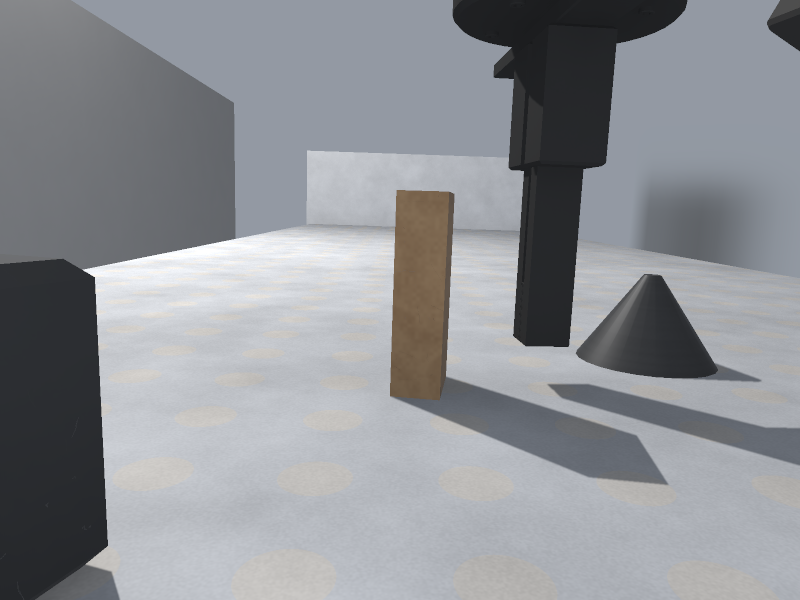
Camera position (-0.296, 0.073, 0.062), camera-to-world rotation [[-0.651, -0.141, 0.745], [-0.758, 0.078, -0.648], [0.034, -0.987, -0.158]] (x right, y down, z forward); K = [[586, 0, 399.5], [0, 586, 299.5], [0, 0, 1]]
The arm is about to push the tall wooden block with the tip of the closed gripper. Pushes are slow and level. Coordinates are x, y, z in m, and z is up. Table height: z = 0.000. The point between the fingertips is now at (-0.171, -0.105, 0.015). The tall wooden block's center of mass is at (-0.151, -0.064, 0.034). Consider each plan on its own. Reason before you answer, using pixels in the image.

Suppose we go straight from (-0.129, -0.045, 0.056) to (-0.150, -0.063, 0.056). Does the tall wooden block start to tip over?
Center of mass: (423, 291)
Path: (342, 221) to (423, 224)
The push is 0.056 m up, and the edge of the base is 0.008 m past the center of mass.
Tipping takes table friction over about 0.1, and most tables have more.
Answer: Yes.

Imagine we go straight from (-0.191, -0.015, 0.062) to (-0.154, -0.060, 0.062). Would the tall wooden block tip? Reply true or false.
Center of mass: (423, 291)
Path: (390, 207) to (424, 208)
The push is 0.062 m up, and the edge of the base is 0.014 m past the center of mass.
Tipping takes table friction over about 0.2, and most tables have more.
Answer: true
